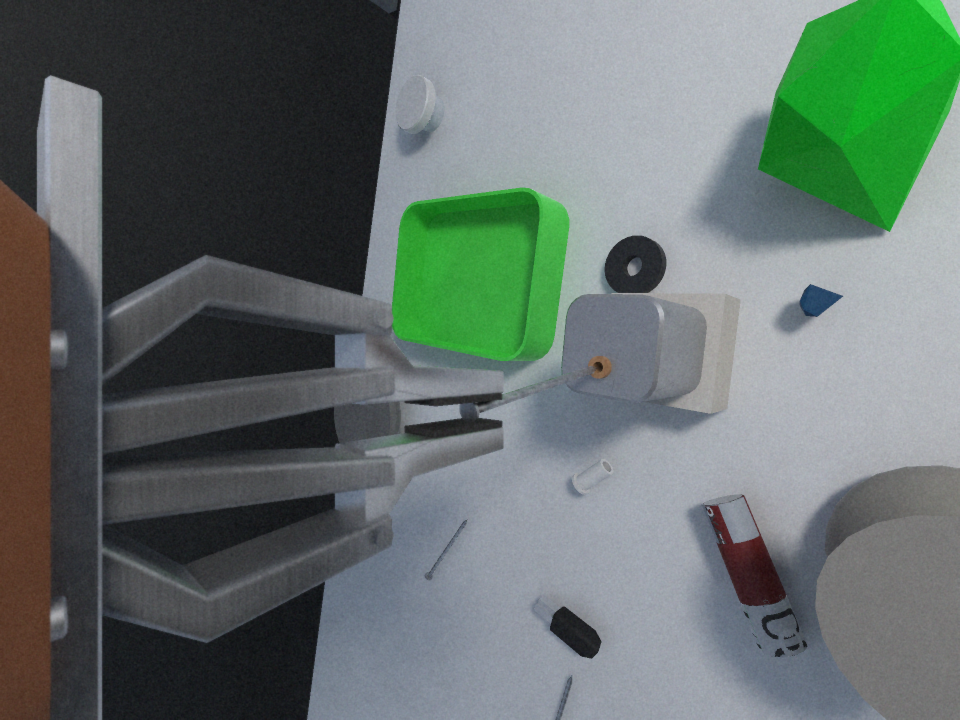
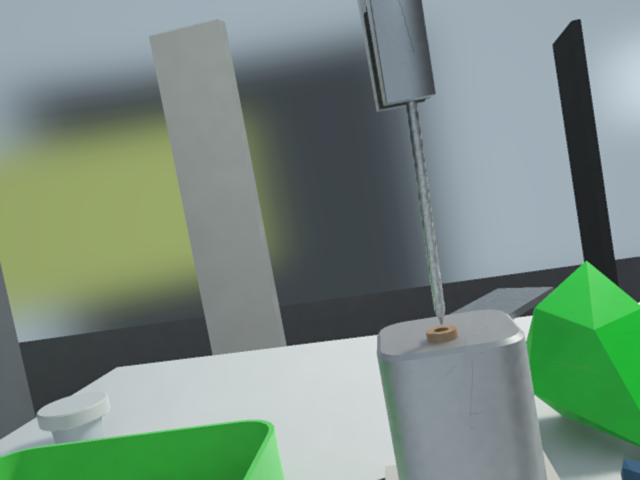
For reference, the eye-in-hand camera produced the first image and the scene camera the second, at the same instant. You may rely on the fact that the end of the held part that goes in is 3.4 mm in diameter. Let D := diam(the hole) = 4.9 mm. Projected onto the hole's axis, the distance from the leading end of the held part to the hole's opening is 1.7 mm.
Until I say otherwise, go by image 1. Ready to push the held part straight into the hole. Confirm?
No. Swing the held part's rear end 9° up in the image, pivoting on its tip. Then guide it straight in.
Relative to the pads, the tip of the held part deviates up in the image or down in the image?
up
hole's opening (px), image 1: (597, 367)
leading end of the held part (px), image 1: (596, 367)
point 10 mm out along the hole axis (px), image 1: (586, 367)
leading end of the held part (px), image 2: (441, 324)
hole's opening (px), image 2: (441, 329)
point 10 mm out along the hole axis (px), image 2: (435, 298)
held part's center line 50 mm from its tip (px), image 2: (420, 168)
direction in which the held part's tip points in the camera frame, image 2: [0.17, 0.96, 0.24]
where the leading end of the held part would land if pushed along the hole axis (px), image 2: (442, 329)
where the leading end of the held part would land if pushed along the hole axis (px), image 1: (598, 367)
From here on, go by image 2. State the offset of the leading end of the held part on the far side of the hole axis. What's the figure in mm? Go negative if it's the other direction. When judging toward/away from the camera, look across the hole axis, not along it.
-0.2
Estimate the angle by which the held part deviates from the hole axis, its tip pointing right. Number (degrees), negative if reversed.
-2
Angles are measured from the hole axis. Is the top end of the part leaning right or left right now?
Right
